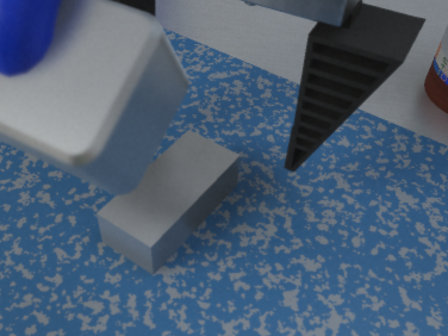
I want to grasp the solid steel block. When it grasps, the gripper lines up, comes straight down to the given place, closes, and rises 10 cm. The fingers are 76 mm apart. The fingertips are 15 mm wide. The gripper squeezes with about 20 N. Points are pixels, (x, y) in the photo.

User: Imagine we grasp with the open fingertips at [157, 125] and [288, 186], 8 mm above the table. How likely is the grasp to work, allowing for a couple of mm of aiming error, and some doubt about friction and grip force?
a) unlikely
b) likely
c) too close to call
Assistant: c
